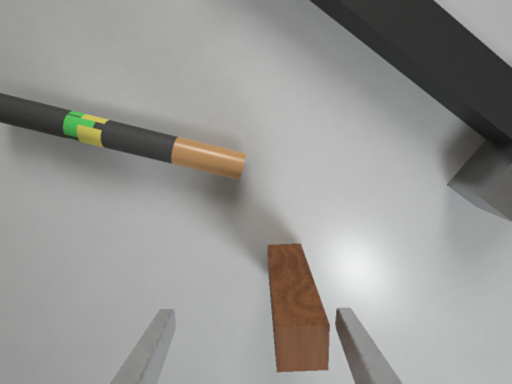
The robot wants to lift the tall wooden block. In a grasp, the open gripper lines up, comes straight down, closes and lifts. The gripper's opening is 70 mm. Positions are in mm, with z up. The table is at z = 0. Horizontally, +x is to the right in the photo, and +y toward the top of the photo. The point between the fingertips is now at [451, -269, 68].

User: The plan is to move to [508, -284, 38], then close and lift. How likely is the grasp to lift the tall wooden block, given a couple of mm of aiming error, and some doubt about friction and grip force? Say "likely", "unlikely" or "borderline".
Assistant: unlikely

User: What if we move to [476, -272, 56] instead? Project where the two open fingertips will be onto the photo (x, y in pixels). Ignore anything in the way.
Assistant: [233, 304] and [378, 303]

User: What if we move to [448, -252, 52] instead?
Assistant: [173, 263] and [321, 262]

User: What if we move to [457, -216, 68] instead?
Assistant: [178, 203] and [360, 202]

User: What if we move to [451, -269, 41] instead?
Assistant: [189, 281] and [321, 280]
